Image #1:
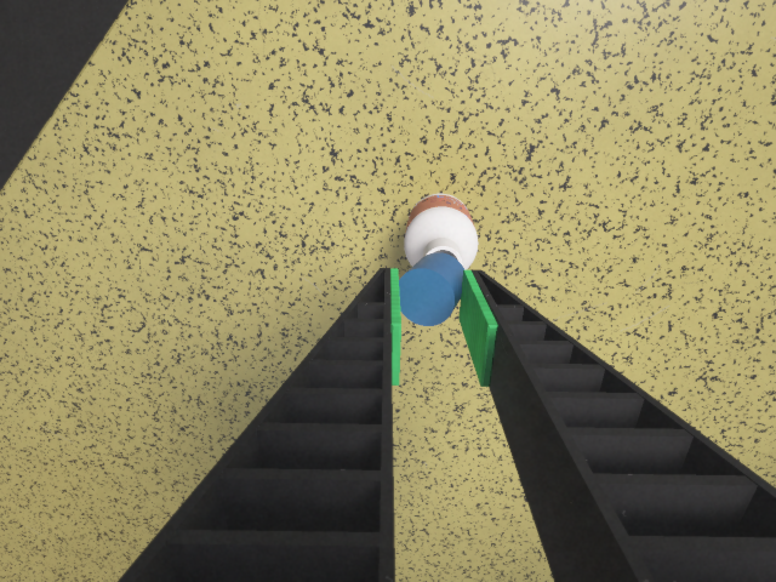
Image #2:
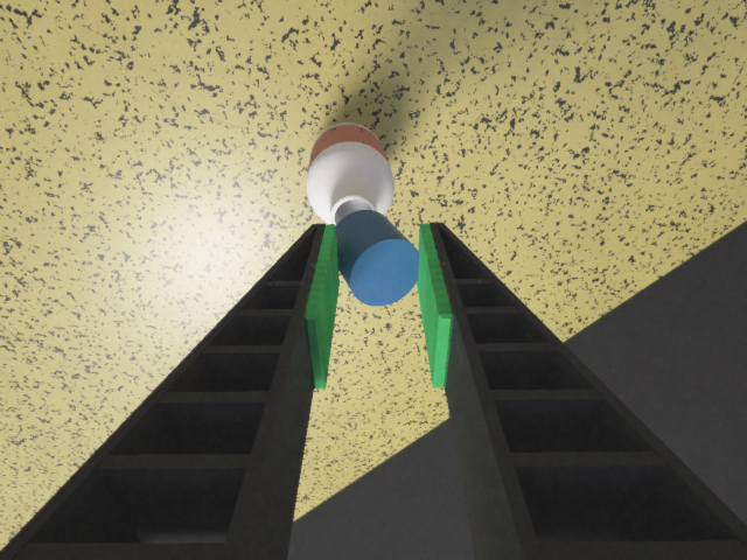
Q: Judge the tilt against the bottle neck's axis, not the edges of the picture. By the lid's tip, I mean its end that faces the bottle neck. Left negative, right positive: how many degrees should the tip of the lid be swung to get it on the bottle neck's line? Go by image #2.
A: 17°

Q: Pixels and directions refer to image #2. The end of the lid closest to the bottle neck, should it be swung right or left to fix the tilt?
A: It should be swung right.

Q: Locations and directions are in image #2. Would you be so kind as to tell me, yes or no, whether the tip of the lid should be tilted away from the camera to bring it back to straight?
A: Yes

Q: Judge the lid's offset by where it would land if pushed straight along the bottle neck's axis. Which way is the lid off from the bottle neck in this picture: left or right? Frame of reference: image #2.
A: right

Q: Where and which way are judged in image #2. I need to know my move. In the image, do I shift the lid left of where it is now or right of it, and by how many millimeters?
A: Left of it, 1 mm
